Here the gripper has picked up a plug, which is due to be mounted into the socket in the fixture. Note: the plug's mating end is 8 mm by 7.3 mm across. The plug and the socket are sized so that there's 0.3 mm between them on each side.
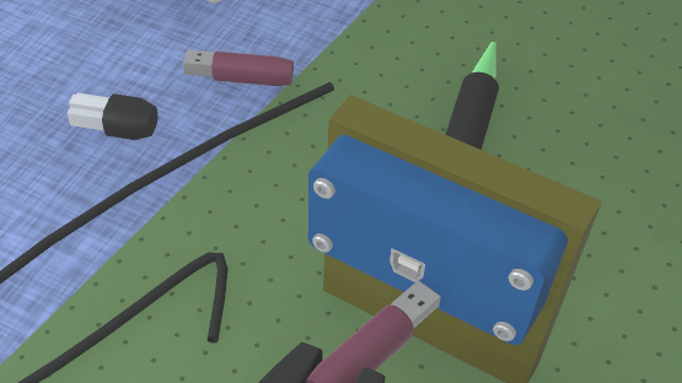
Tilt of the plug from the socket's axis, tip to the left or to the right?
right
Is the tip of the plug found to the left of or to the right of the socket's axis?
right
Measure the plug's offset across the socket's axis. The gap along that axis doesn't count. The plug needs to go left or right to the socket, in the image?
Left
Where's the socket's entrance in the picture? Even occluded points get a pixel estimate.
(406, 266)
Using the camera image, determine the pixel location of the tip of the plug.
(428, 295)
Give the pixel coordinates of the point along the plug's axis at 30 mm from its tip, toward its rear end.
(354, 361)
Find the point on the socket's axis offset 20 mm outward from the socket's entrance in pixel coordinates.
(371, 316)
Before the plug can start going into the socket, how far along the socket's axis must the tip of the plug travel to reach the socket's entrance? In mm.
5 mm
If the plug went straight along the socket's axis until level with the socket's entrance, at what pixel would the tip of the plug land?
(437, 282)
